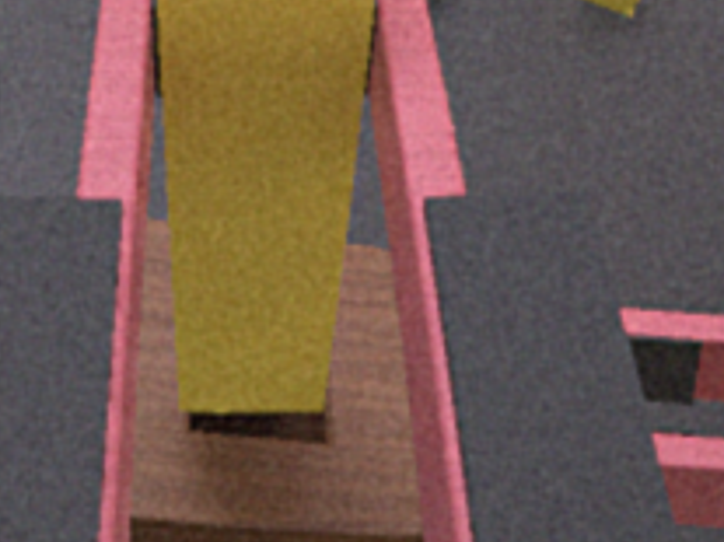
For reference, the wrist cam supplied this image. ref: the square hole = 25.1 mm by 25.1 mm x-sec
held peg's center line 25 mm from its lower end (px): (253, 268)

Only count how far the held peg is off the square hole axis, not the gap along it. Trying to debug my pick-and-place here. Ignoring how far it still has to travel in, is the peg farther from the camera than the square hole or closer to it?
Closer

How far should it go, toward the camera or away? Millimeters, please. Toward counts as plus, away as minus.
-6 mm
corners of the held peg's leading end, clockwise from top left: (188, 306), (309, 305), (315, 408), (186, 409)

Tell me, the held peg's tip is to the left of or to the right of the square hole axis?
left

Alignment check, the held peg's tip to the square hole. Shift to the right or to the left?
right
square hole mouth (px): (258, 376)

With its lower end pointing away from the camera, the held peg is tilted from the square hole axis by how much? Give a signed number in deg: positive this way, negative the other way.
5

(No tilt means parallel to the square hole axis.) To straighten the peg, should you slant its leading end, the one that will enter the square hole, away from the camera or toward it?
toward
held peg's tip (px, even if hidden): (250, 356)

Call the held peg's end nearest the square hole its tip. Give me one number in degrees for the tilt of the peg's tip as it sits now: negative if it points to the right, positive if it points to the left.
-11°

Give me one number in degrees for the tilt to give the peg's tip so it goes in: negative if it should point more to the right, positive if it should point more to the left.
+11°
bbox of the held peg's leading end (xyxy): [186, 305, 315, 409]
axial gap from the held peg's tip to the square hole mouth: 12 mm
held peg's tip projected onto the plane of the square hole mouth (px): (234, 393)
